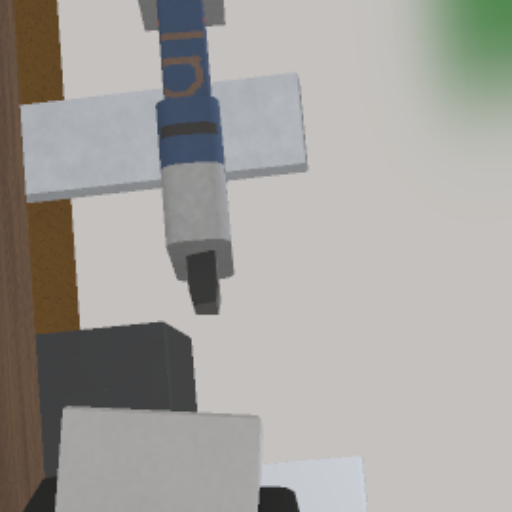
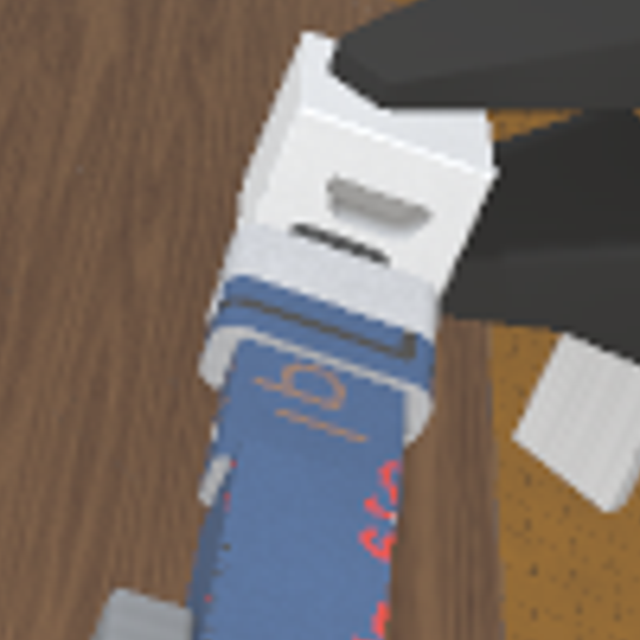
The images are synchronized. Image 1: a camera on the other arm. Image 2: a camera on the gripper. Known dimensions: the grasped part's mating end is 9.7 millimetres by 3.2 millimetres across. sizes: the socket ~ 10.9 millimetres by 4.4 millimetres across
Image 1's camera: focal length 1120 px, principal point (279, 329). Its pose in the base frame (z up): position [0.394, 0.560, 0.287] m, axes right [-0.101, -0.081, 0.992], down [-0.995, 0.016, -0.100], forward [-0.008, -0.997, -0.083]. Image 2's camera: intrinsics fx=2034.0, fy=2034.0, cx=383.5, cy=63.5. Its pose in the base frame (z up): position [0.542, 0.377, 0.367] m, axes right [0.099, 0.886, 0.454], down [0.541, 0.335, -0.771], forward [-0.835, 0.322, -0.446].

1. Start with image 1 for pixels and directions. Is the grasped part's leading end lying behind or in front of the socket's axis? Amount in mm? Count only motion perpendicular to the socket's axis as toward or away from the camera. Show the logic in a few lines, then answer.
Image 1: tip at (206, 309), socket at (187, 417)
Image 2: tip at (336, 247), socket at (375, 212)
Let g be the gap along the axis, d the offset away from image 1's camera, and s the offset to the right in image 1
s ≈ 1.3 mm
In image 1 it looks 11.9 mm out along the axis: 1.0 g - 0.06 d = 11.9
In image 2 it looks -3.6 mm across the axis (right is positive): -0.95 d + 0.3 s = -3.6
Solving: g = 12.2 mm, d = 4.2 mm
Answer: 4.2 mm behind

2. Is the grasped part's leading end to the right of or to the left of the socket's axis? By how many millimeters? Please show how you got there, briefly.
Tip at (206, 309), socket at (187, 417)
Gap along the axis ≈ 12.2 mm
Pushed straight in, it lands at (199, 421)
Its miss has a component of 11.9 px to the right
Scale that way ≈ 9.48 px/mm
Offset = 11.9 / 9.48 = 1.3 mm
Answer: 1.3 mm right

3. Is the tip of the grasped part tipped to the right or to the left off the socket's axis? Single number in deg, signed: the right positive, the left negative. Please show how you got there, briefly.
Tip at (206, 309)
30 mm back along its center line: (185, 50)
If it were straight, that would be at (221, 47)
The difference has a component of 35.6 px to the left
At about 8.85 px/mm, that's 35.6 / 8.85 = 4.0 mm
Its rear end leans asin(4.0 / 30) = 8° that way, so its tip points to the right
Answer: 8
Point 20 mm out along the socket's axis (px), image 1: (198, 230)
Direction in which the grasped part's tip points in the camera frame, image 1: [0.09, 0.98, -0.17]
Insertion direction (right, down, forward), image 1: [-0.05, 0.99, -0.15]
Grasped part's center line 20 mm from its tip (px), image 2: (316, 381)
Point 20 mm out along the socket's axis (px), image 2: (376, 311)
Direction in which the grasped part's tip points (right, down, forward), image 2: [0.06, -0.48, 0.88]
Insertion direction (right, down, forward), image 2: [-0.01, -0.37, 0.93]
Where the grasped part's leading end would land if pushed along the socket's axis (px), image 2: (337, 189)

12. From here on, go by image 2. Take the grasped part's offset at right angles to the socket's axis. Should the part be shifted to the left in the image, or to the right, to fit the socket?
It should be shifted to the right.

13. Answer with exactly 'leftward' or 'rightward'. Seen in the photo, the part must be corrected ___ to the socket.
rightward
